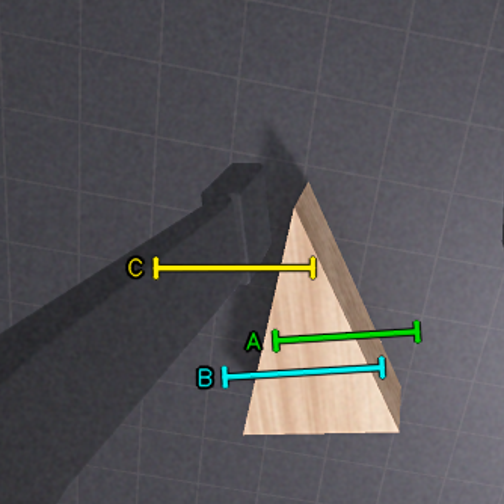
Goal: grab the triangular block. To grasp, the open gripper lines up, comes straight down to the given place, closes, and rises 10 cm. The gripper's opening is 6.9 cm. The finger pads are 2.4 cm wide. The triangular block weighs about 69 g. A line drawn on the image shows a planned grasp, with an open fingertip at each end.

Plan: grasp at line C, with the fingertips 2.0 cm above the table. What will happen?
A finger hits the triangular block on the way in.
